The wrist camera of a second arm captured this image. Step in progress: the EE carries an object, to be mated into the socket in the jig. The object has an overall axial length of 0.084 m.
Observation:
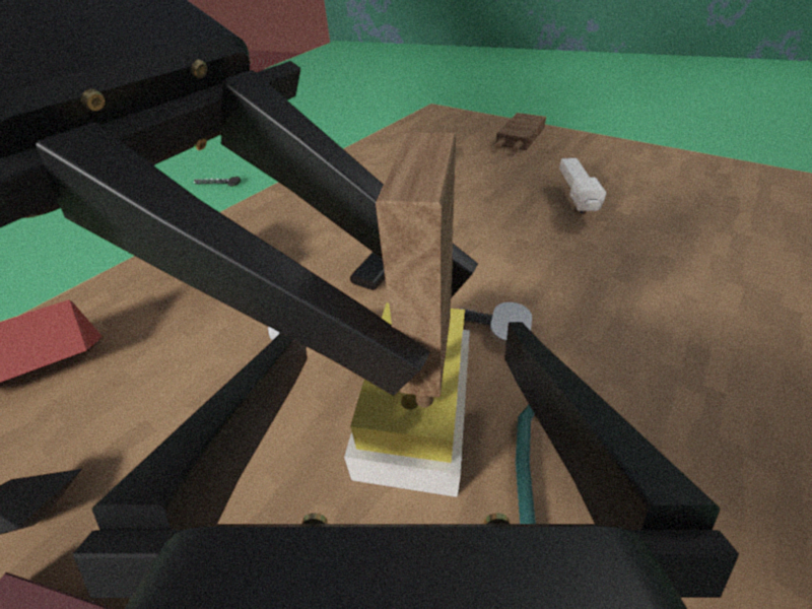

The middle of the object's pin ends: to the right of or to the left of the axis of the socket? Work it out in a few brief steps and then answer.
Leading end at (428, 379), socket at (413, 381)
Gap along the axis ≈ 4.2 mm
Pushed straight in, it lands at (428, 386)
Its miss has a component of 14.6 px to the right
Scale that way ≈ 2.62 px/mm
Offset = 14.6 / 2.62 = 5.6 mm
Answer: right
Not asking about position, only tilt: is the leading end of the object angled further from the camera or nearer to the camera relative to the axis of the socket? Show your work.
Leading end at (428, 379)
50 mm back along its center line: (424, 278)
If it were straight, that would be at (429, 275)
The difference has a component of 3.1 px nearer to the camera
At about 2.28 px/mm, that's 3.1 / 2.28 = 1.4 mm
Its top leans asin(1.4 / 50) = 2° that way, so its leading end points further from the camera
Answer: further
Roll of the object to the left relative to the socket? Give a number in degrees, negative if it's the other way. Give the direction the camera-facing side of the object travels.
1
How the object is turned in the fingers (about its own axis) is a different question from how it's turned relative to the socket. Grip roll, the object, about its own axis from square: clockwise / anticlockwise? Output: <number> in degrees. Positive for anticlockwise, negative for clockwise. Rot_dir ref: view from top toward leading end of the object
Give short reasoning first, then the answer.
Across its leading end, its midline runs from (420, 378) to (436, 380)
Square in the fingers, that would run from (420, 377) to (435, 382)
So it's rolled about 15° anticlockwise
Answer: 15
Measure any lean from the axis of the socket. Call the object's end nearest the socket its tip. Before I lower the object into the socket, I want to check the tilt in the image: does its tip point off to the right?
Yes
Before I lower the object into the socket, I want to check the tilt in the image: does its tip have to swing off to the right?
No
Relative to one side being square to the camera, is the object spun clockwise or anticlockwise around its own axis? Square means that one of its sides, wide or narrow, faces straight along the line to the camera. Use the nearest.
clockwise
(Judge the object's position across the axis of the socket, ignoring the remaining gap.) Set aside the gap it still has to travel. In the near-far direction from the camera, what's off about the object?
It's too near the camera.
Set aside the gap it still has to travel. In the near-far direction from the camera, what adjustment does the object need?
Move it farther from the camera.
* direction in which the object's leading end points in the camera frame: [0.06, 0.70, 0.71]
